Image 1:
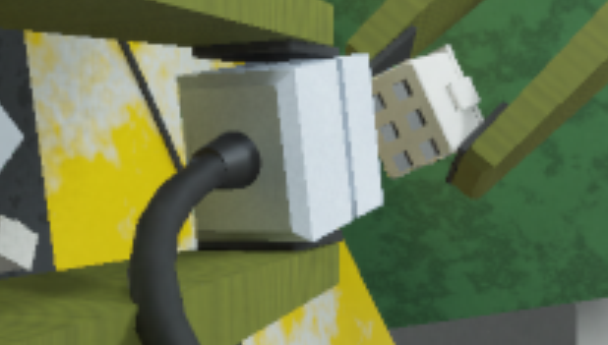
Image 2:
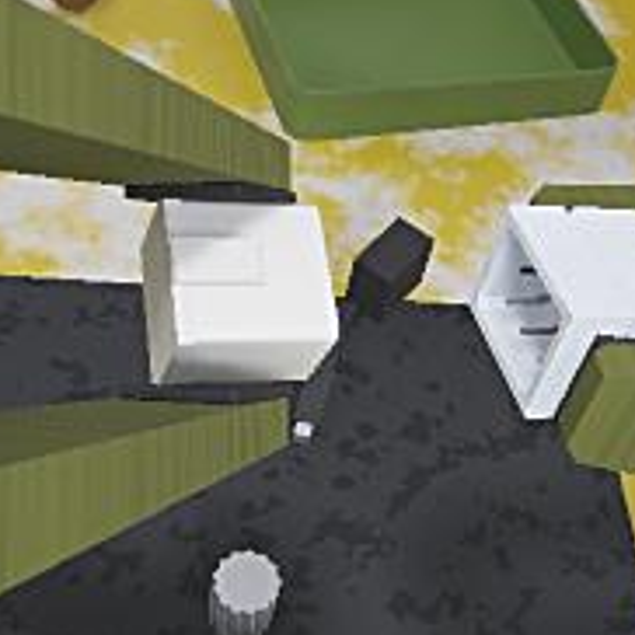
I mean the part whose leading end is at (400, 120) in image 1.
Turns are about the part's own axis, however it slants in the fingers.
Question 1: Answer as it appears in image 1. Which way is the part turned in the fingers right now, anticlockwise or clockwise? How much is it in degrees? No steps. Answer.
Clockwise, 27 degrees
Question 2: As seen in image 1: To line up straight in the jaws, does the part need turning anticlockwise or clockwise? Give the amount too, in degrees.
Anticlockwise, 27 degrees
